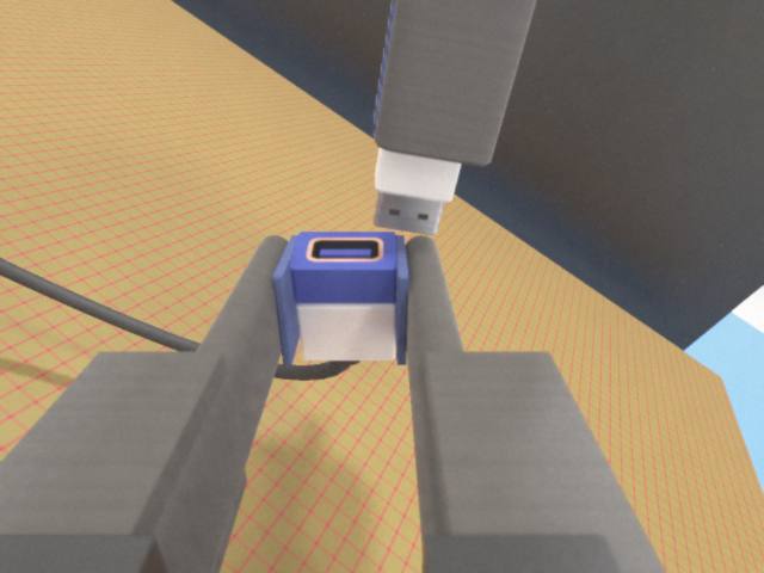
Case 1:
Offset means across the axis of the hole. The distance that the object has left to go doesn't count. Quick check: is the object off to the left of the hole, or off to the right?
It's off to the right.
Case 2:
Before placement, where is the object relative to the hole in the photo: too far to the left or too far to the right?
It's too far to the right.
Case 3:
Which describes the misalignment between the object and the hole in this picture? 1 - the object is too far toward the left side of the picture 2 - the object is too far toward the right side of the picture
2
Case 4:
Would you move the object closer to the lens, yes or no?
Yes
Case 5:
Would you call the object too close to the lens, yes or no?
No
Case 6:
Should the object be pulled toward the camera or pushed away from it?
pulled
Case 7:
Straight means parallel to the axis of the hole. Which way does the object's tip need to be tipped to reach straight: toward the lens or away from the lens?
Away from the lens, by 8°.
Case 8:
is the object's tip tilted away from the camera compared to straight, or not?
no
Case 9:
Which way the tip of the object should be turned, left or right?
It should be turned to the right.
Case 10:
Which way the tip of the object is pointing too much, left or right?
It points too much to the left.
